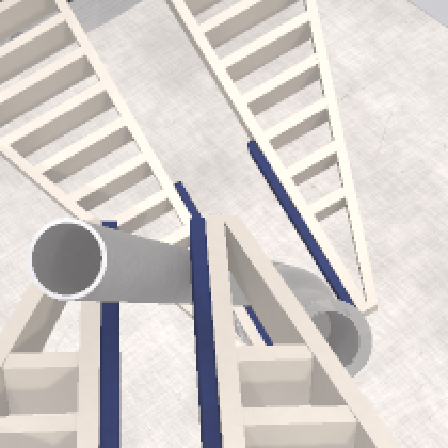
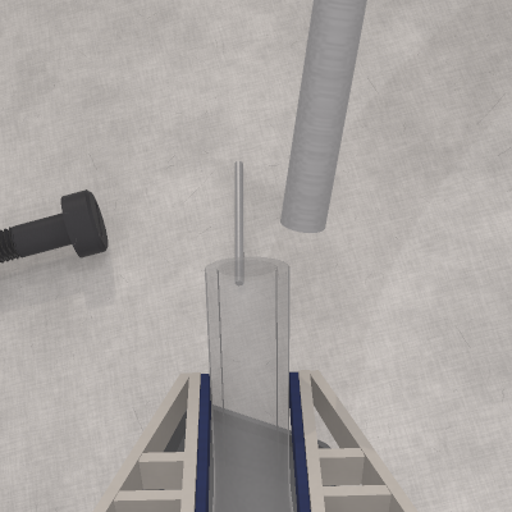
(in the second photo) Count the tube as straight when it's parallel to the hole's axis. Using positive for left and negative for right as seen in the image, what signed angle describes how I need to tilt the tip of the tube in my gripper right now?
-8.4°
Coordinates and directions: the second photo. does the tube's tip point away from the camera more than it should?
yes
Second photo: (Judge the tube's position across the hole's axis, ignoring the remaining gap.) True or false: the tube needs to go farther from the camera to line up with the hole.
True
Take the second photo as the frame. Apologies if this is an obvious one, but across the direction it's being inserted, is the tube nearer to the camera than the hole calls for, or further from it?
nearer
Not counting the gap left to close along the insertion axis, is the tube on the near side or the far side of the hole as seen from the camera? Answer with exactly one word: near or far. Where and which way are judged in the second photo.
near
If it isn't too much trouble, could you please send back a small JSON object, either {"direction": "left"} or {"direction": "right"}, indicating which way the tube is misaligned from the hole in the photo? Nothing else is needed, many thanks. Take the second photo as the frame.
{"direction": "right"}
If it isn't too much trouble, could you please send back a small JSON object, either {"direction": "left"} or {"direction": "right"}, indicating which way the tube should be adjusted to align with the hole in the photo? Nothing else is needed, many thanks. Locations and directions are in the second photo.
{"direction": "left"}
